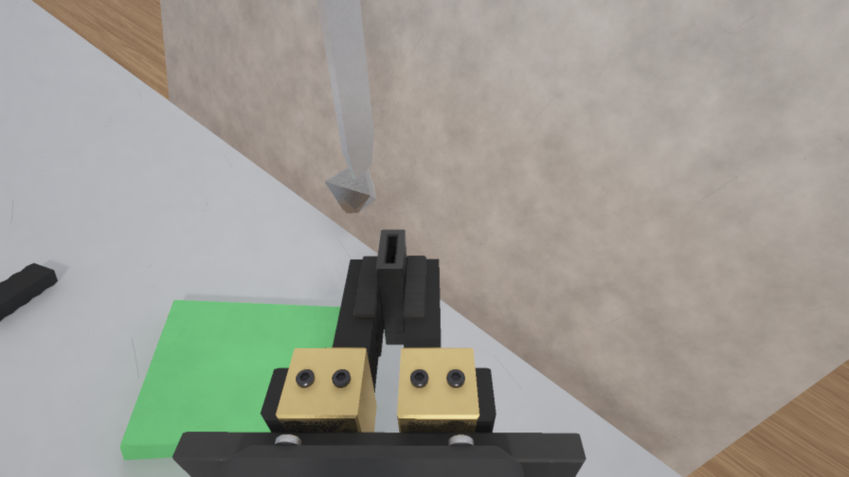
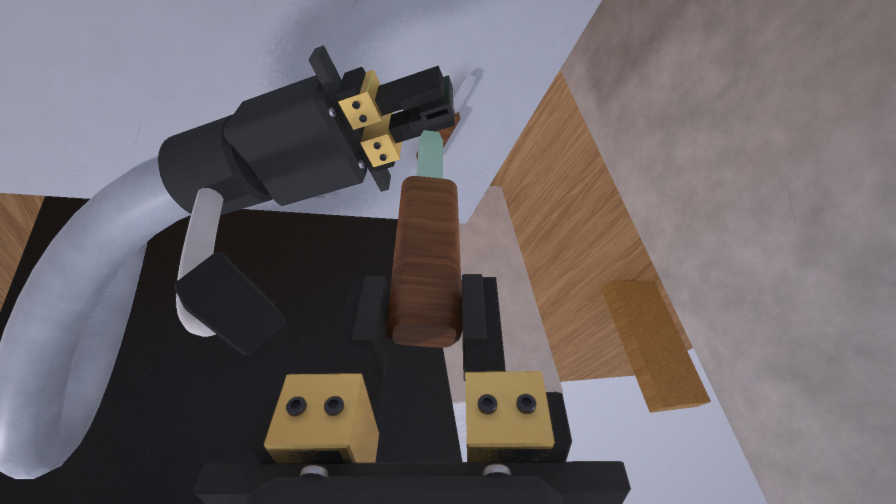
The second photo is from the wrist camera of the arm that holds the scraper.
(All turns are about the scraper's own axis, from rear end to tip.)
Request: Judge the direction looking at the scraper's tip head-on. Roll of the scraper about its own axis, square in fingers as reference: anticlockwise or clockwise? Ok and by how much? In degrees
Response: 10° anticlockwise

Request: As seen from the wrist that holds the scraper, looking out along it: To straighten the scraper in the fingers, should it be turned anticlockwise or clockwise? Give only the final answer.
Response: anticlockwise

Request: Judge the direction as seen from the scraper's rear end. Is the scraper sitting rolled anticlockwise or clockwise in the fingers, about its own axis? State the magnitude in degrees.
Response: 10° clockwise

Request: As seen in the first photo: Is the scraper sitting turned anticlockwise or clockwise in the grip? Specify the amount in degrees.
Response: 10° clockwise
